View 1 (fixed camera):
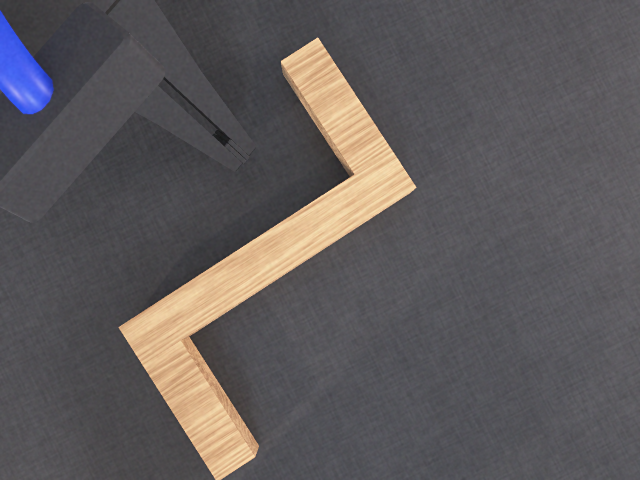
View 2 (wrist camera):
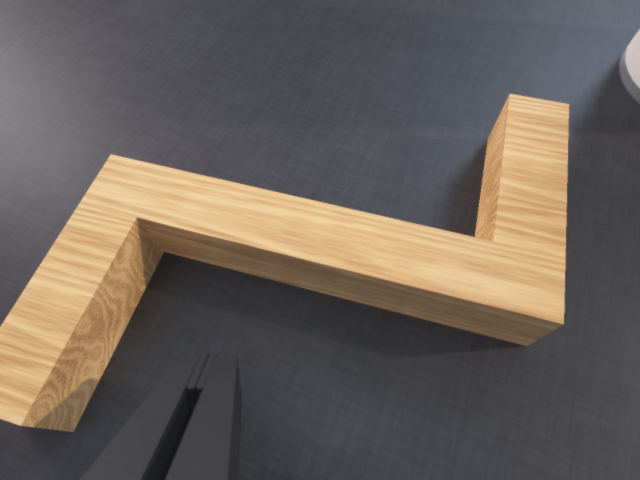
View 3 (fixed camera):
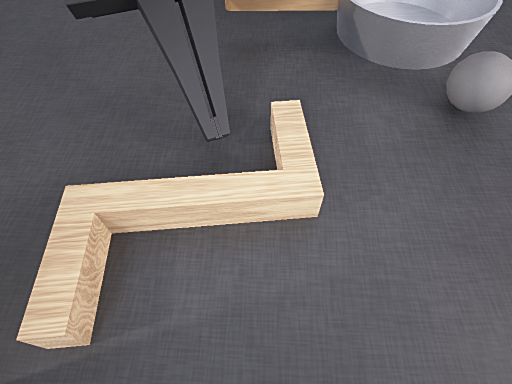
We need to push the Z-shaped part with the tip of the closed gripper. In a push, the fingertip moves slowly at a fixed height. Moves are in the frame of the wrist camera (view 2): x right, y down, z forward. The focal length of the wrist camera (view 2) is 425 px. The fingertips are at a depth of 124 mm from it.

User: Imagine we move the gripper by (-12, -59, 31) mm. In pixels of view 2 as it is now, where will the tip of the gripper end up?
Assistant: (201, 187)

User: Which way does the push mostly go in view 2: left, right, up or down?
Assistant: up

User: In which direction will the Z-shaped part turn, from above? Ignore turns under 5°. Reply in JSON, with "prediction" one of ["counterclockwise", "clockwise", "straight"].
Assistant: {"prediction": "clockwise"}
